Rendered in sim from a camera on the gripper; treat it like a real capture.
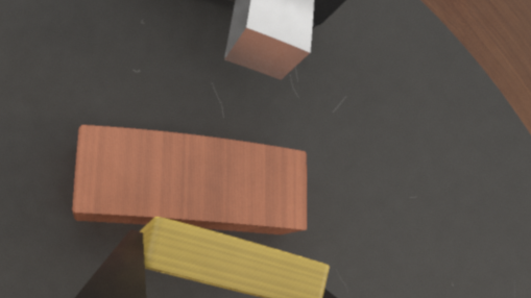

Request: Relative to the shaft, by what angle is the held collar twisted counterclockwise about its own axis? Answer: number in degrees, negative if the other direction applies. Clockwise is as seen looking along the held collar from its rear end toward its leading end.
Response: 2
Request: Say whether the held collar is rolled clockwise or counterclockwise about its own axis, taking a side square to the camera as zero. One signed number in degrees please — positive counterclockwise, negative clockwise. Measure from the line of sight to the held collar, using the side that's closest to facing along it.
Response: -15
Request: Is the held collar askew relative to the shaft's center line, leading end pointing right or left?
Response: Right
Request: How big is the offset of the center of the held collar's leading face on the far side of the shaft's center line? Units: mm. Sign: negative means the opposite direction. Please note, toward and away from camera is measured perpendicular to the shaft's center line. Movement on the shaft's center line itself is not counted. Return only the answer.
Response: -2.2
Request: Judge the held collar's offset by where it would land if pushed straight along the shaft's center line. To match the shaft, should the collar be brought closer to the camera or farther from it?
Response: Farther
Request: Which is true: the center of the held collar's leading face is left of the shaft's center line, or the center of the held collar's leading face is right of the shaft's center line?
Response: Left
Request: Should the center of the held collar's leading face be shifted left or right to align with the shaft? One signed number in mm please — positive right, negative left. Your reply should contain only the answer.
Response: 2.9
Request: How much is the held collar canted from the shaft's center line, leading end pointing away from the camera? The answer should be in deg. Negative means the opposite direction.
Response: -1
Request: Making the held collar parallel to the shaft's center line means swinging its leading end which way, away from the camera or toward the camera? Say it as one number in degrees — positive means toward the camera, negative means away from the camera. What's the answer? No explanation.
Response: -1
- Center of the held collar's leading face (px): (223, 245)
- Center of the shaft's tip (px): (265, 55)
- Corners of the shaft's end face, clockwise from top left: (246, 27), (310, 52), (280, 79), (224, 59)
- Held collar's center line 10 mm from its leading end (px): (216, 275)
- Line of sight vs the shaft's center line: 56°
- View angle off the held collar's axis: 84°
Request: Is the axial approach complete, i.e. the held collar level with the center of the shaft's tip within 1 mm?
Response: No
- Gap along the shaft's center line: 76.5 mm
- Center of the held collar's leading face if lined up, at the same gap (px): (232, 248)
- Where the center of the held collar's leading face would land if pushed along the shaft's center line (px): (258, 51)
